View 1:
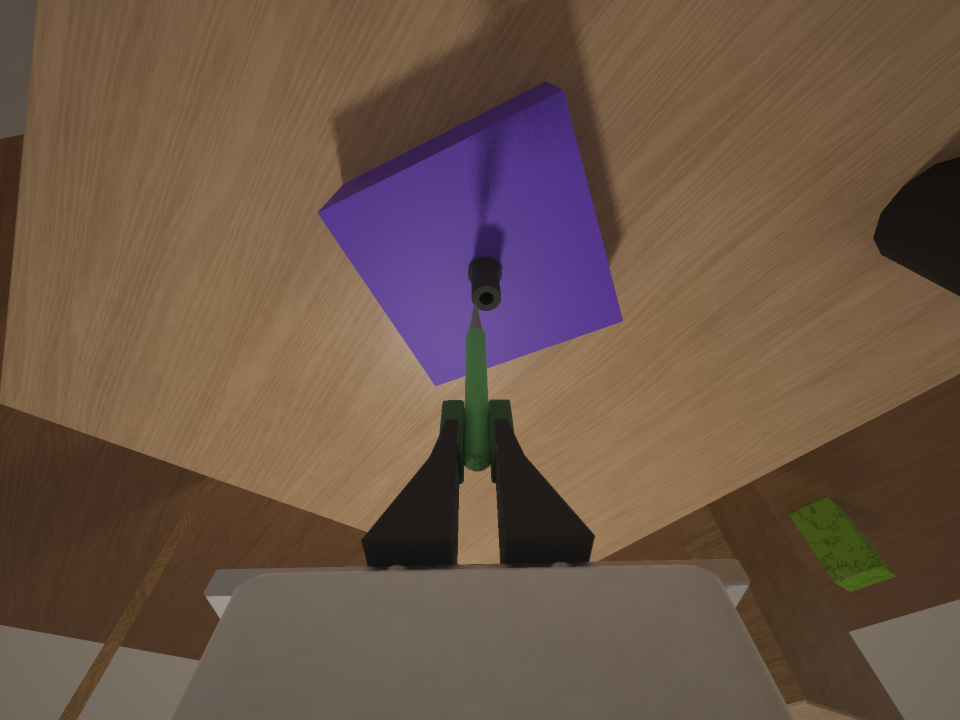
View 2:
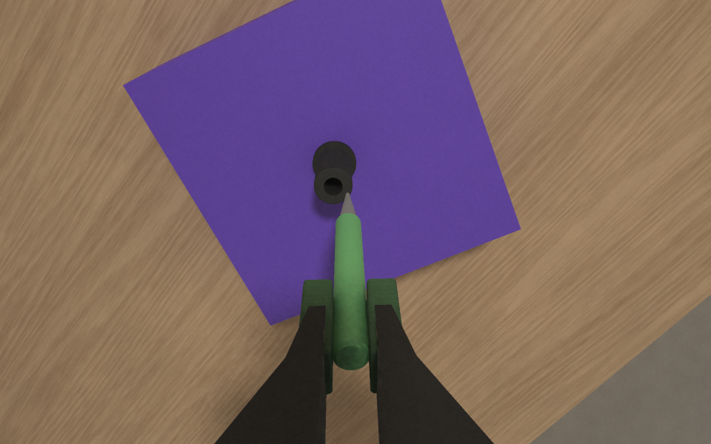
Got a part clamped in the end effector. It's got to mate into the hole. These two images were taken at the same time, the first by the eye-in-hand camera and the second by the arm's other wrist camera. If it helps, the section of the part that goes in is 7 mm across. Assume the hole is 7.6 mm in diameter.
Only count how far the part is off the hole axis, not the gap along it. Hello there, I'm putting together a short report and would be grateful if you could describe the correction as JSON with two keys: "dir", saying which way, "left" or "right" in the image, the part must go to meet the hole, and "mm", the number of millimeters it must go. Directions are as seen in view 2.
{"dir": "left", "mm": 5.8}
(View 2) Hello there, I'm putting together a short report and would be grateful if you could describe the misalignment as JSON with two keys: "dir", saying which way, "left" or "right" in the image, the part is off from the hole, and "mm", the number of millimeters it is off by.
{"dir": "right", "mm": 5.8}
